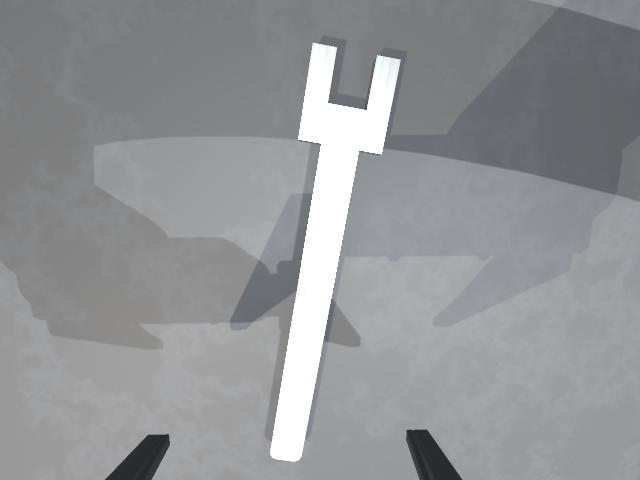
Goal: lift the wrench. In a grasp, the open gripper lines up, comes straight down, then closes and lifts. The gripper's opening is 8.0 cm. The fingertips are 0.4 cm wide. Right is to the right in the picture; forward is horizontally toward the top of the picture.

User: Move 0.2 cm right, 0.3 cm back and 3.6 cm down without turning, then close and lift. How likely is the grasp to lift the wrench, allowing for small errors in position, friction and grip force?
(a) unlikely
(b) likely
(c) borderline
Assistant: c

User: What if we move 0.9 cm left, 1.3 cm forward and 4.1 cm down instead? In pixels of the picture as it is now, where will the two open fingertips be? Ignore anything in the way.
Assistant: (184, 341) and (362, 339)

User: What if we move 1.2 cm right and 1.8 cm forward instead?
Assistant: (201, 390) and (444, 386)
